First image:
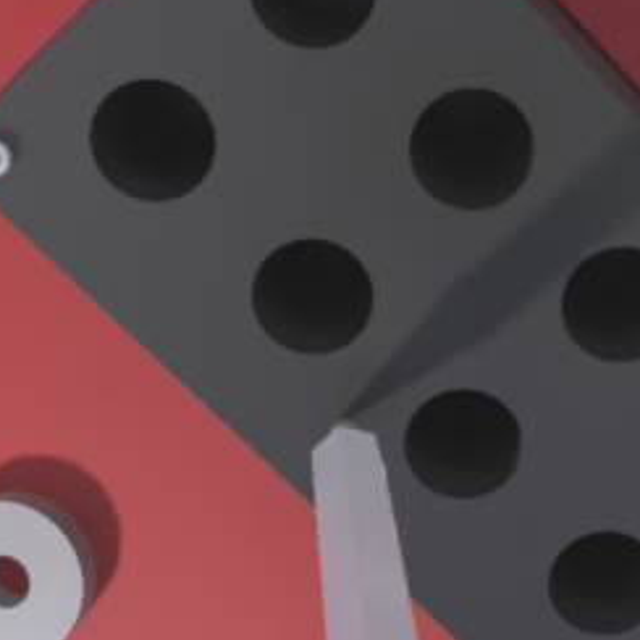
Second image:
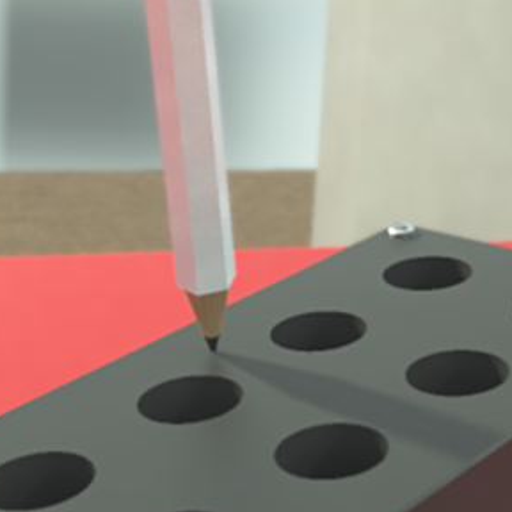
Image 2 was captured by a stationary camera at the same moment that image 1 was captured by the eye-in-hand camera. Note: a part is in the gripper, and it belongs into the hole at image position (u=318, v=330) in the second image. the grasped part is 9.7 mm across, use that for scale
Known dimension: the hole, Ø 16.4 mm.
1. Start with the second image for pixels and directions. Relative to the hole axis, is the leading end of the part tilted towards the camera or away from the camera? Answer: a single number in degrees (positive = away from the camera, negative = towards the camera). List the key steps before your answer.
If it were straight, the part would be seen about 66° from end-on
It's seen about 58° from end-on
Its back end leans 66 - 58 = 8° towards the camera, so its leading end points away from the camera
So: +8

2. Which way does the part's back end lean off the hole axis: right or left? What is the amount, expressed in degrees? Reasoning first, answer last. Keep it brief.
Leading end at (213, 350)
50 mm back along its center line: (184, 66)
If it were straight, that would be at (179, 54)
The difference has a component of 5.0 px right
At about 6.62 px/mm, that's 5.0 / 6.62 = 0.8 mm
Its back end leans asin(0.8 / 50) = 1° that way, so its leading end points left
So: right, 1°

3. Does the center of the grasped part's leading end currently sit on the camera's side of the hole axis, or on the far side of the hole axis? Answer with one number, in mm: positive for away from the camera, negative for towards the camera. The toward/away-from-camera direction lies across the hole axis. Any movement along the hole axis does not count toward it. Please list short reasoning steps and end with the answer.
The second image: leading end at (213, 350), hole at (318, 330)
The first image: leading end at (342, 420), hole at (312, 297)
Let g be the gap along the axis, d the offset away from the second image's camera, and s the offset to the right in the second image
s ≈ -17.7 mm
In the second image it looks -1.6 mm out along the axis: 0.91 g + 0.41 d + 0.02 s = -1.6
In the first image it looks 8.9 mm across the axis (right is positive): -0.95 d - 0.31 s = 8.9
Solving: g = 0.2 mm, d = -3.6 mm
So: -3.6
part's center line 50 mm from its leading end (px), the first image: (367, 602)
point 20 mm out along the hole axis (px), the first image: (296, 350)
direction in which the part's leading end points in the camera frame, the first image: [-0.14, -0.25, 0.96]
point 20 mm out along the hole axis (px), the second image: (308, 218)
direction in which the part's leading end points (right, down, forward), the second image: [0.04, 0.90, 0.44]
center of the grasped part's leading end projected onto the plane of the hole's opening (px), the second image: (213, 351)
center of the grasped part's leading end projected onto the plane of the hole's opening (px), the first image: (342, 419)
